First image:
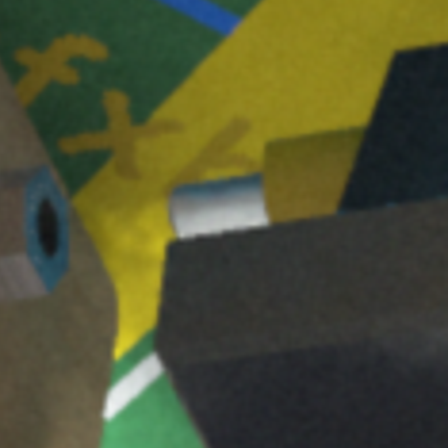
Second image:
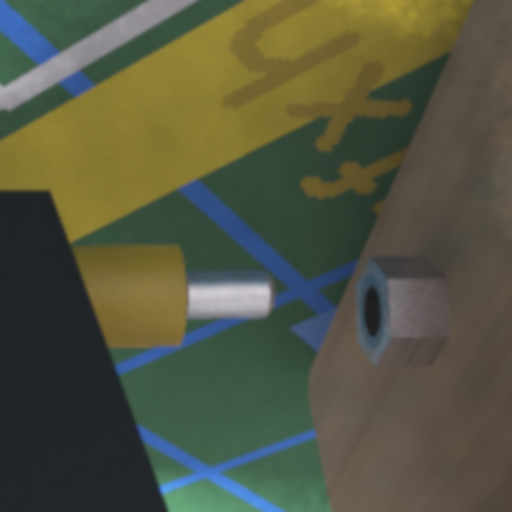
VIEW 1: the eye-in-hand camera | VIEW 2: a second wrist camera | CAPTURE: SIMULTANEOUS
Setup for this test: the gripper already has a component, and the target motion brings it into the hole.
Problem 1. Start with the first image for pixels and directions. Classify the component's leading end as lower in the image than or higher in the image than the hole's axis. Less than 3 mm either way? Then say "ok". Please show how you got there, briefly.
Tip at (173, 213), hole at (47, 228)
Gap along the axis ≈ 12.6 mm
Pushed straight in, it lands at (57, 231)
Its miss has a component of 4.7 px down in the image
Scale that way ≈ 9.94 px/mm
Offset = 4.7 / 9.94 = 0.5 mm
Answer: ok
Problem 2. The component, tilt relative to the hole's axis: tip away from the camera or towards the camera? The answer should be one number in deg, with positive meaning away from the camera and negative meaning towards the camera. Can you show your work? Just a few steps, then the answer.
Tip at (173, 213)
10 mm back along its center line: (267, 199)
If it were straight, that would be at (267, 199)
The difference has a component of 0.0 px away from the camera
At about 2.15 px/mm, that's 0.0 / 2.15 = 0.0 mm
Its rear end leans asin(0.0 / 10) = 0° that way
Answer: 0
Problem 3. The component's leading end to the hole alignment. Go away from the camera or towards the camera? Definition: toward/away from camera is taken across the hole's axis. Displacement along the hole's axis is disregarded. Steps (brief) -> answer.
The first image: tip at (173, 213), hole at (47, 228)
The second image: tip at (270, 293), hole at (372, 311)
Let g be the gap along the axis, d the offset away from the first image's camera, and s the offset downward in the first image
s ≈ 0.5 mm
In the first image it looks 12.6 mm out along the axis: 0.93 g + 0.36 d = 12.6
In the second image it looks -2.3 mm across the axis (down is positive): -0.96 d + 0.27 s = -2.3
Solving: g = 12.6 mm, d = 2.5 mm
Answer: towards
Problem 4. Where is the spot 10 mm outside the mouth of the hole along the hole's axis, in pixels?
(141, 213)
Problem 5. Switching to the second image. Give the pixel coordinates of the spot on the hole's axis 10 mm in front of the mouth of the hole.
(290, 313)
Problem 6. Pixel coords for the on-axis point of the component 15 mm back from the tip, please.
(143, 295)
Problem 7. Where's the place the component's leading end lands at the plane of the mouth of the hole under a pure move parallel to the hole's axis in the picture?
(375, 291)
